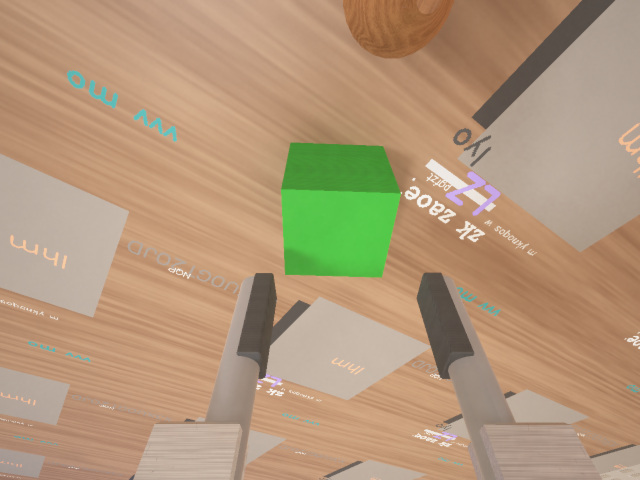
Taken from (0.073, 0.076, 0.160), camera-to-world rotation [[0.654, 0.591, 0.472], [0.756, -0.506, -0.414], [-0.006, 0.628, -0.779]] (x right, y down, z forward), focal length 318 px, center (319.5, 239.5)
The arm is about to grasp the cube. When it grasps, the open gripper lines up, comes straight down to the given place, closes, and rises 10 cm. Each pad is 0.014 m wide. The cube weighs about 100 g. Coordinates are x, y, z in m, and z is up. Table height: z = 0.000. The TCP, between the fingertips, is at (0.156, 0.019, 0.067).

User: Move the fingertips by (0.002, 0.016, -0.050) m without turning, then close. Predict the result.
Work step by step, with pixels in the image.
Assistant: Open fingertips: (310, 205) and (425, 204)
Their height above the table: 0.018 m
Way in: a finger hits the cube at (304, 227).
Answer: A finger hits the cube on the way in.
